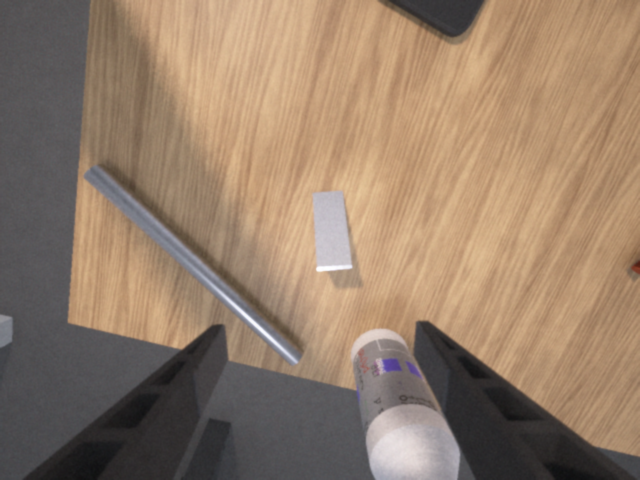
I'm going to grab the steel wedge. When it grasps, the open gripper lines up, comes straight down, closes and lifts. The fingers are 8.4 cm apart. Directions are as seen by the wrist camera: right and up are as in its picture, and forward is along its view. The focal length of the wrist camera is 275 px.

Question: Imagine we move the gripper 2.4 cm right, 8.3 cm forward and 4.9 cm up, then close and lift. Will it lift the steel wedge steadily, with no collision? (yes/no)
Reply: yes

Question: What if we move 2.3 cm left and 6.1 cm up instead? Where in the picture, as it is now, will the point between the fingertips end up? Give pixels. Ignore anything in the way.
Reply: [268, 203]

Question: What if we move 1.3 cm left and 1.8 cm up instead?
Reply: [291, 299]

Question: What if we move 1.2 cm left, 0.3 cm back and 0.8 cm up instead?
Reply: [292, 325]

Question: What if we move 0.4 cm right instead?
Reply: [330, 339]

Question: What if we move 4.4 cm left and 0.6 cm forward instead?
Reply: [227, 335]

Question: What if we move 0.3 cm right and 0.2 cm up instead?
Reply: [327, 335]

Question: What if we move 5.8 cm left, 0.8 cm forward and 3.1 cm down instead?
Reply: [199, 399]

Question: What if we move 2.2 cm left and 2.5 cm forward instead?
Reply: [279, 323]
